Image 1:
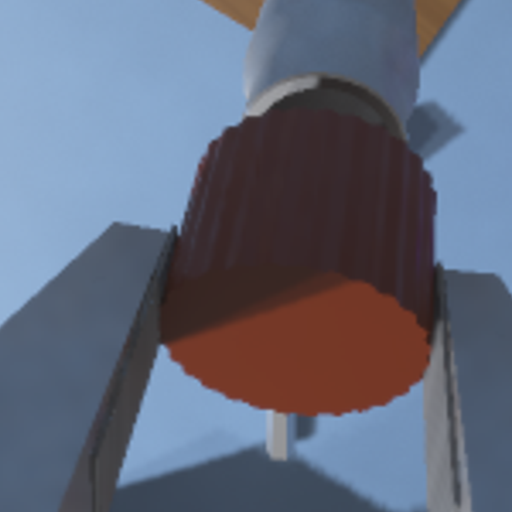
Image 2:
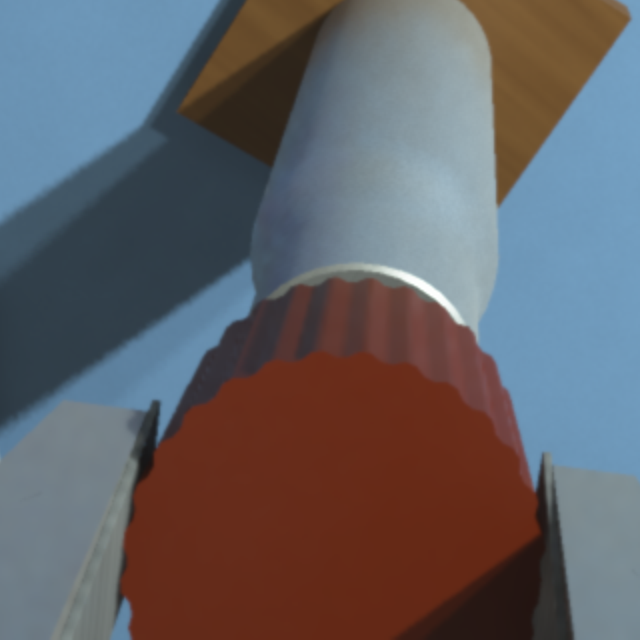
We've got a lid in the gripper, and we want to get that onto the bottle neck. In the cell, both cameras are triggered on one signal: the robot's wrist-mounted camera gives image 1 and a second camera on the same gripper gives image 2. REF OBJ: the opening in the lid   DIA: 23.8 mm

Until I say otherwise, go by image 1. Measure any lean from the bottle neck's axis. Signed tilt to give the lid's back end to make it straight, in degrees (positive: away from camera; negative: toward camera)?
-16.1°
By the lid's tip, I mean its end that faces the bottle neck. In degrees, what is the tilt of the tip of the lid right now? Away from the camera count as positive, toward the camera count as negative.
-16.1°
